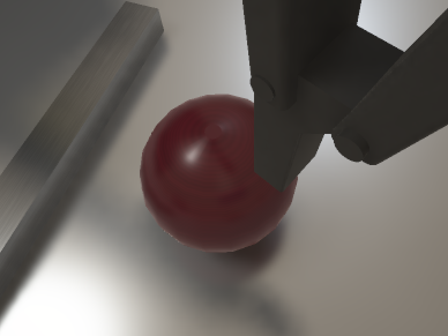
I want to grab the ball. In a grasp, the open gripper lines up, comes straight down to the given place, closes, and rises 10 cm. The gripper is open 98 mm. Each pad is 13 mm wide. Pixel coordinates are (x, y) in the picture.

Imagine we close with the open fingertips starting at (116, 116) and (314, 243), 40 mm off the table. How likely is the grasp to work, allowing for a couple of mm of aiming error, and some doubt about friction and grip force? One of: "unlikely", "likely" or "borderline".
likely
